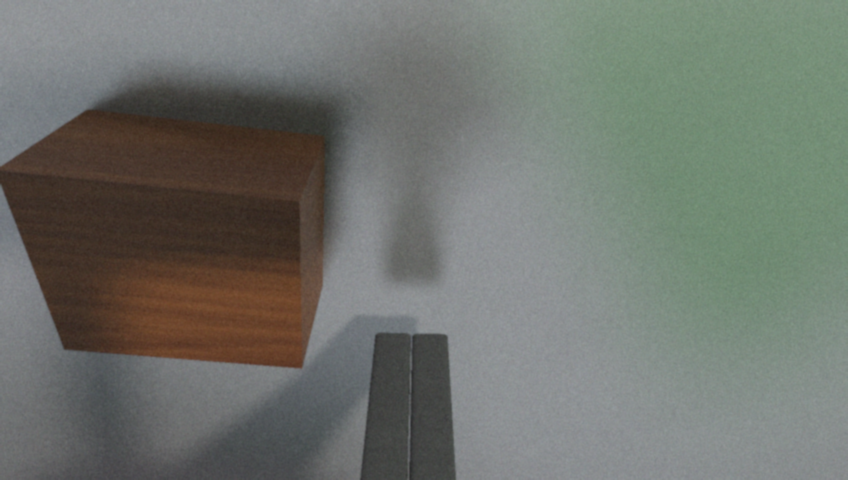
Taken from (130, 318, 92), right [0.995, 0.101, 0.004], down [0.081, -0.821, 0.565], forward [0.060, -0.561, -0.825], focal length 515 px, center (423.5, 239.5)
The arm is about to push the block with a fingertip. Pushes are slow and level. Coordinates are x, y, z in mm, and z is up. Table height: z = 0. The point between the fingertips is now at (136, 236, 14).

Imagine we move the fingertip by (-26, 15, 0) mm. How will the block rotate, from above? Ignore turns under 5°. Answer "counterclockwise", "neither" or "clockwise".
neither

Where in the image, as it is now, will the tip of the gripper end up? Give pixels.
(283, 288)

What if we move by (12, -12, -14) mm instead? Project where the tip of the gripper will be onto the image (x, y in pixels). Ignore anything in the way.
(455, 346)
